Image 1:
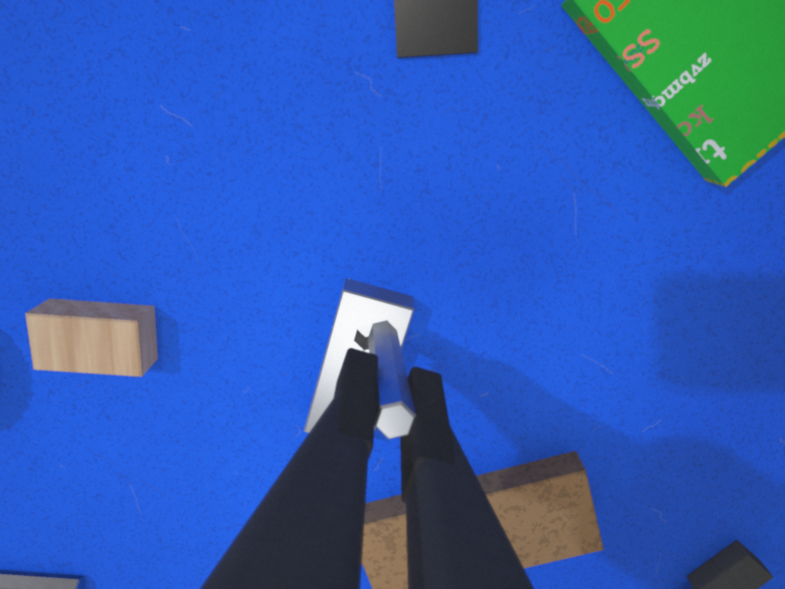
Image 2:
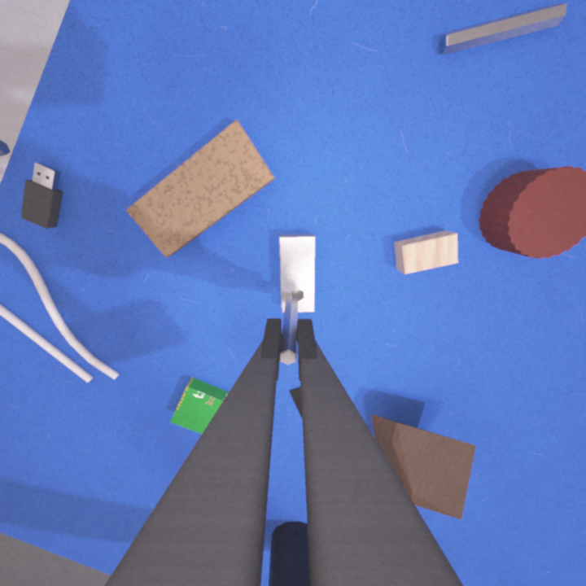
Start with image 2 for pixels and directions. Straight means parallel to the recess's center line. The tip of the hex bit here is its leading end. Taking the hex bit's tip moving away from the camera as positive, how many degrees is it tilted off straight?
-5°
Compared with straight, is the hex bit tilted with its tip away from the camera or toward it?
It's tilted with its tip toward the camera.
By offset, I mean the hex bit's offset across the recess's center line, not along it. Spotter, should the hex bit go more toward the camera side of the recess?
Yes
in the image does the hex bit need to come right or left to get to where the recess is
right
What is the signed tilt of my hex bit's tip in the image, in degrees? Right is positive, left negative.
2°
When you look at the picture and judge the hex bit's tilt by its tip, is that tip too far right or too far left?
The tip is too far right.
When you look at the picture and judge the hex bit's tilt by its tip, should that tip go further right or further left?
The tip should go further left.
